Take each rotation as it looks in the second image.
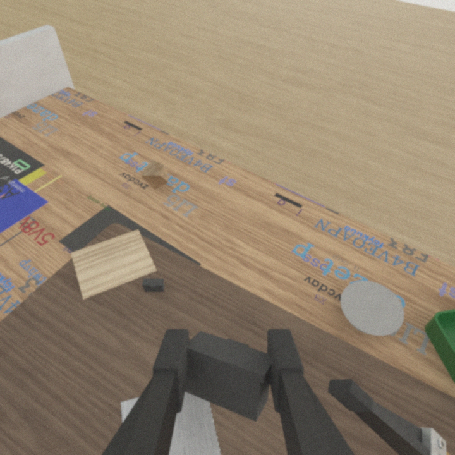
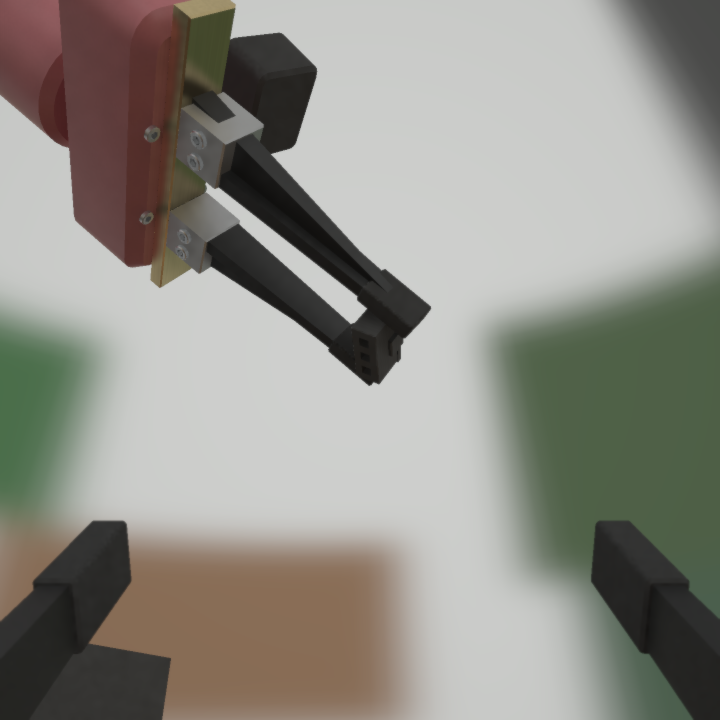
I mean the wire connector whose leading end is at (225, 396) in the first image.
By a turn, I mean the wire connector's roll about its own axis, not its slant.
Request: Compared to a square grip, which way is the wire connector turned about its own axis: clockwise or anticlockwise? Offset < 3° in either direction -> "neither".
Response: anticlockwise
